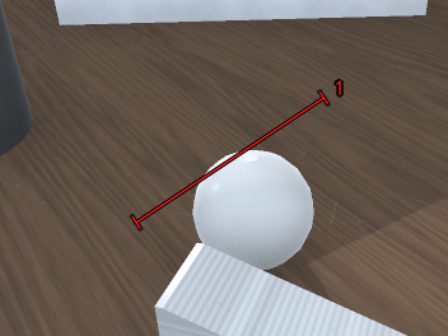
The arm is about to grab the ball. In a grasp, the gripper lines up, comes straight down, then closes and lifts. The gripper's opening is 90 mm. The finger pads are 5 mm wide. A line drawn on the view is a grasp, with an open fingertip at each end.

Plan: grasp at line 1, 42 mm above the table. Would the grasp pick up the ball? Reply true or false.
false
